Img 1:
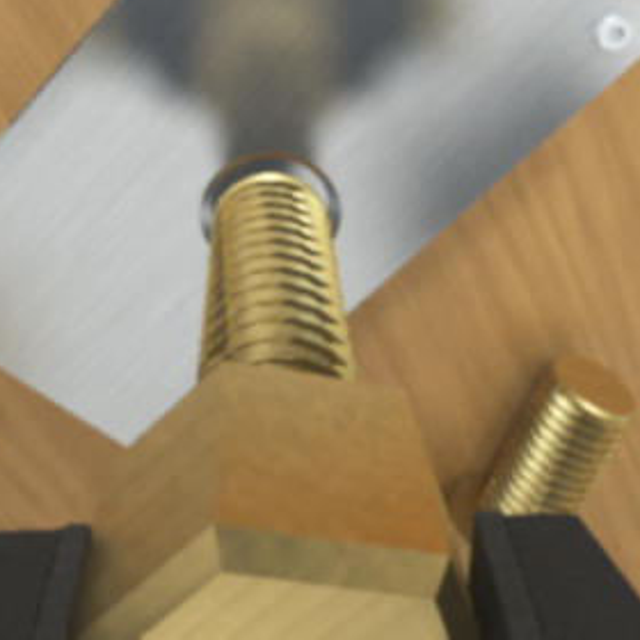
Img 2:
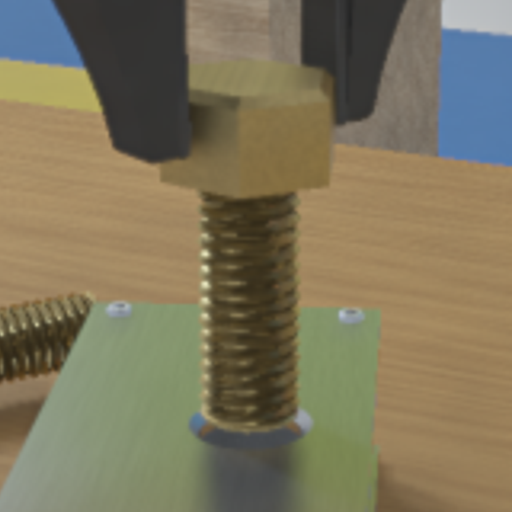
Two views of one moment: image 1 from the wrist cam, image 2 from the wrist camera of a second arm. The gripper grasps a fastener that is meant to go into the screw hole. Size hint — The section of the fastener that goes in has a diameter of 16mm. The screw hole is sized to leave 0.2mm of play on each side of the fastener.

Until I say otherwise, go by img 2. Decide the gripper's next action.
It's lined up and straight, so push it straight in.
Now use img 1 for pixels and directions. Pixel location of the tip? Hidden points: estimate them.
[270, 221]
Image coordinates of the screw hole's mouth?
[270, 215]
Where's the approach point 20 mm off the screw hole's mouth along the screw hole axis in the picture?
[272, 314]
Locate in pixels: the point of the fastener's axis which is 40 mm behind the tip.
[280, 493]
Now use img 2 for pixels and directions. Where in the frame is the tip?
[250, 414]
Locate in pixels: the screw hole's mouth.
[250, 423]
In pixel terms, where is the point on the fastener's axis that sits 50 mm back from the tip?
[248, 105]
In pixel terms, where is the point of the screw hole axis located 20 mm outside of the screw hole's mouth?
[249, 305]
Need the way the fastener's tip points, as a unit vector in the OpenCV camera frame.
[-0.02, 0.93, 0.37]
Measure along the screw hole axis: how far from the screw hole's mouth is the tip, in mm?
1.6 mm
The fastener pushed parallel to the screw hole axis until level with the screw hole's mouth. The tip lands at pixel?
[250, 423]
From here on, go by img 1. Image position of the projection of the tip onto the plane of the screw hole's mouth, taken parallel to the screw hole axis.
[270, 215]
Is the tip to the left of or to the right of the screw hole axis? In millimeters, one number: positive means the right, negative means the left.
0.0
